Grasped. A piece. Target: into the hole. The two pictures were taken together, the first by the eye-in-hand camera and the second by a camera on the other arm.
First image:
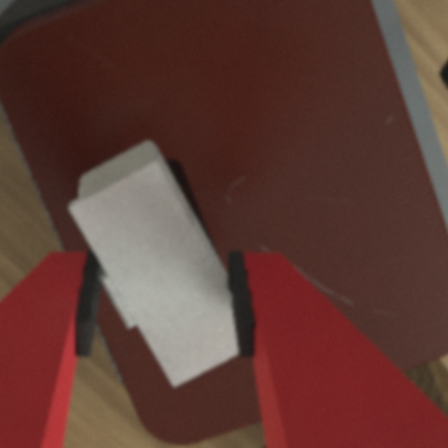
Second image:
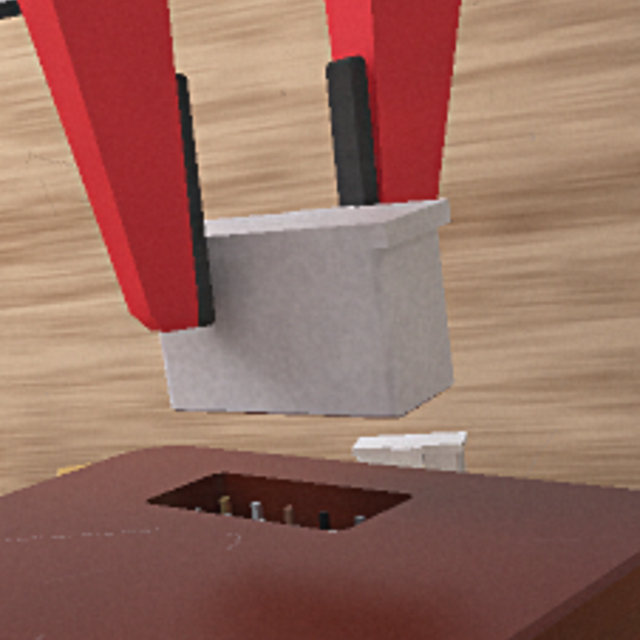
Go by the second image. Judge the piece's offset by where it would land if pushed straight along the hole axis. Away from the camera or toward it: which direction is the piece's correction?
Away from the camera.
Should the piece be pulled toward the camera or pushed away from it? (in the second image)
pushed
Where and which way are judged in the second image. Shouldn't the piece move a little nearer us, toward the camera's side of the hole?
No
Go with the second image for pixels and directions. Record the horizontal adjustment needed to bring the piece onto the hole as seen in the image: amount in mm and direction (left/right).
4 mm left
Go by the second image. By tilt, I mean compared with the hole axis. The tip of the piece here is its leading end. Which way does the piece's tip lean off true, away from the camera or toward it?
Away
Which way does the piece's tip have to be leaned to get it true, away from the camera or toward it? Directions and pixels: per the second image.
Toward
